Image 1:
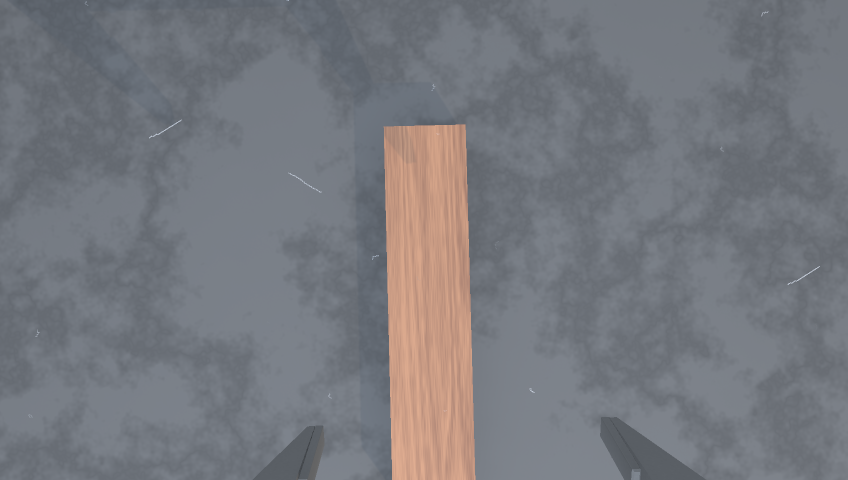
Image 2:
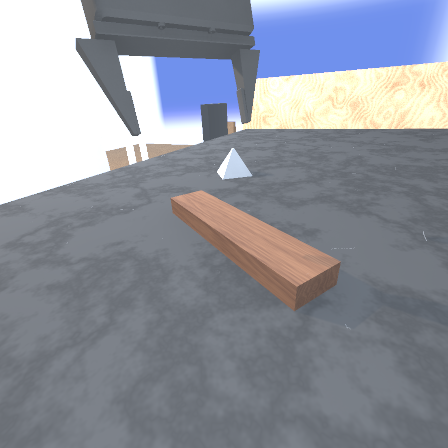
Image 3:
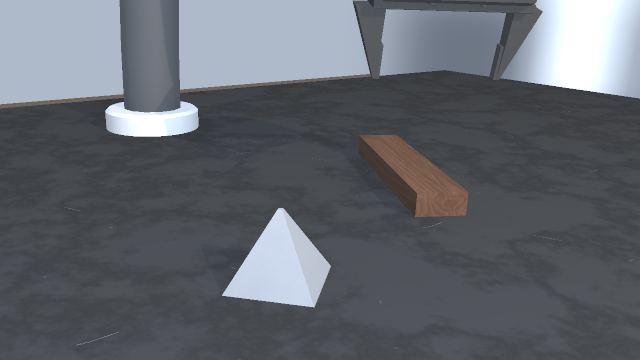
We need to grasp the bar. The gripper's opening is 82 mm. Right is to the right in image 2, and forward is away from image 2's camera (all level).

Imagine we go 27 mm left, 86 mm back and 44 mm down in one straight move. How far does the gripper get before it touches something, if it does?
All the way
